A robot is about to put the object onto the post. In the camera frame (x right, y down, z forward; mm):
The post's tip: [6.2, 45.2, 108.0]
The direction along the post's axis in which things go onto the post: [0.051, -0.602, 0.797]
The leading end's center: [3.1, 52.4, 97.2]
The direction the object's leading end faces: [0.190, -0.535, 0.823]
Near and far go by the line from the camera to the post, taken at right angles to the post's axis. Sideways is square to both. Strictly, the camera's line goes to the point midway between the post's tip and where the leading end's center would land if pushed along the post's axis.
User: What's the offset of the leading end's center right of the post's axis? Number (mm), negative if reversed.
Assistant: -2

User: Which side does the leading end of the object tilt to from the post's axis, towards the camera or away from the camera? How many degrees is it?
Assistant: away, 4 degrees

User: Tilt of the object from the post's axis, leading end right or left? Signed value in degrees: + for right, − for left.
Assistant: 8

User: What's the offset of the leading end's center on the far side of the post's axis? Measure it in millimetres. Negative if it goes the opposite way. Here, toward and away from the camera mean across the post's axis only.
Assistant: -1
